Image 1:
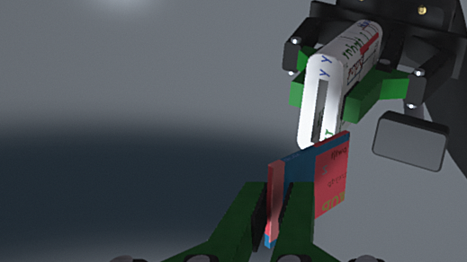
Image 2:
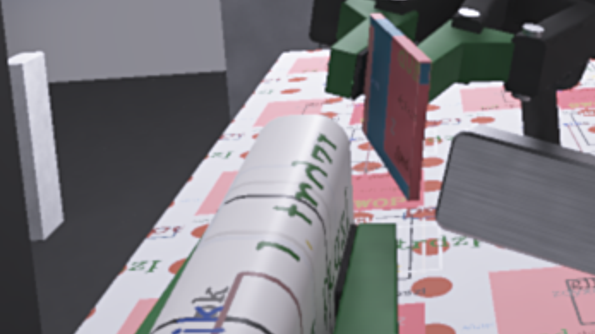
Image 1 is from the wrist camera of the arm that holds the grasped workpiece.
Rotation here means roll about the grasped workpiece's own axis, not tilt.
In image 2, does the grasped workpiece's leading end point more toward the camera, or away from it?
Toward
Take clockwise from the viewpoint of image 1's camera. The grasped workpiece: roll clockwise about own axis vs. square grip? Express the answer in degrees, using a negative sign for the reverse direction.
6
